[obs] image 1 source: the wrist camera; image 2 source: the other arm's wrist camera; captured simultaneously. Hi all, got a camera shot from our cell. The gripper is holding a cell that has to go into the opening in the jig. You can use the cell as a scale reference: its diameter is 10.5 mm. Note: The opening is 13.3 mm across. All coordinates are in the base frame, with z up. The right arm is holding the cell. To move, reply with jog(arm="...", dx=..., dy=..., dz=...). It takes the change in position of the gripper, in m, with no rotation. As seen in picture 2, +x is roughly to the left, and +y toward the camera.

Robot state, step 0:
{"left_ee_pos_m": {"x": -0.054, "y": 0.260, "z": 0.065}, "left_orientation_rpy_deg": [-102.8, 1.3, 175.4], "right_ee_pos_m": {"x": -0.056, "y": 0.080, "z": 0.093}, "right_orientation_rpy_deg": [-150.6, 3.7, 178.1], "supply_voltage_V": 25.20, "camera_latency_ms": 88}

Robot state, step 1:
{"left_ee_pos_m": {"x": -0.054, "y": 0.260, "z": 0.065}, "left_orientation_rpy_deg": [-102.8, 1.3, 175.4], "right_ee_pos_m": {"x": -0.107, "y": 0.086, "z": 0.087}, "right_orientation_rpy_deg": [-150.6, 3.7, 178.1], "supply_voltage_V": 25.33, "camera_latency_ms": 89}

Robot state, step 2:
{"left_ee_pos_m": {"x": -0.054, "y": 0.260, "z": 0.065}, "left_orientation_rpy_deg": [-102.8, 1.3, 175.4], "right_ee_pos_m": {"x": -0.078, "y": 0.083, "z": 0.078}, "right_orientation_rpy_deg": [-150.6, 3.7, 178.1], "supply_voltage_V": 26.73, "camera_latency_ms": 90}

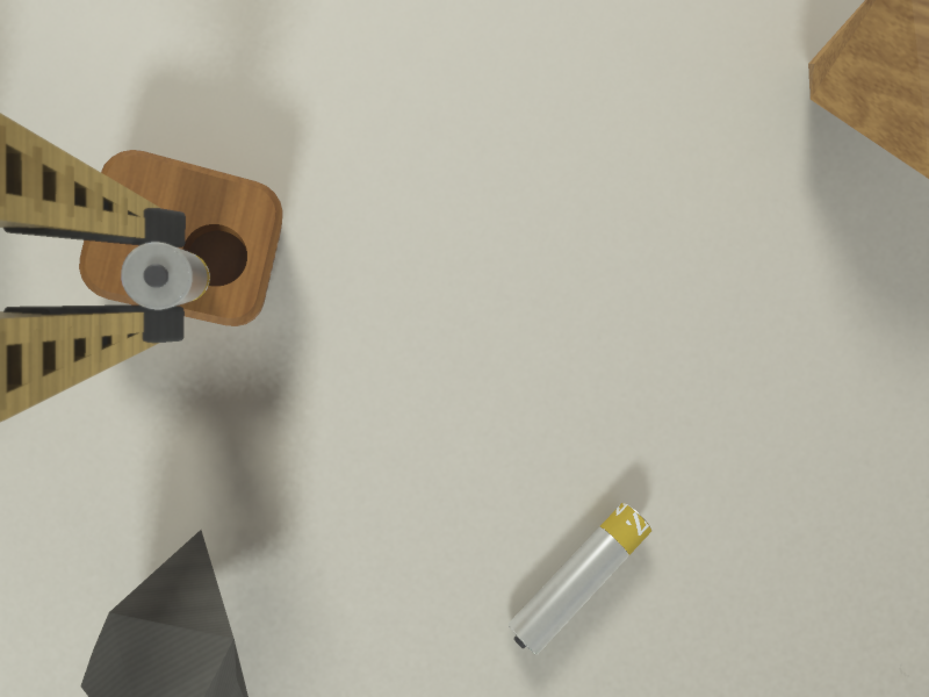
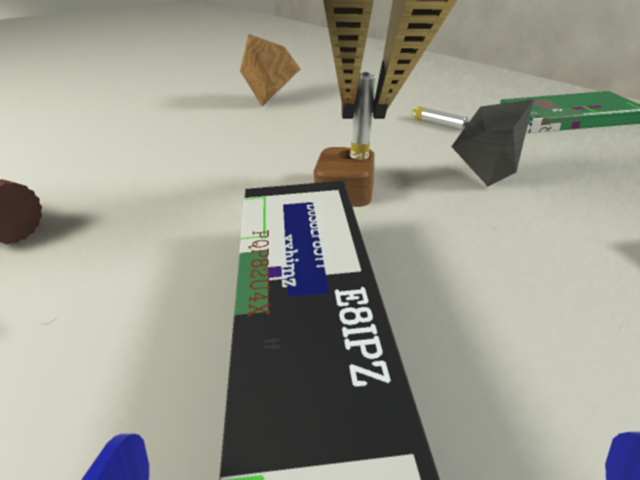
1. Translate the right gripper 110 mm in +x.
jog(arm="right", dx=0.110, dy=0.000, dz=0.000)
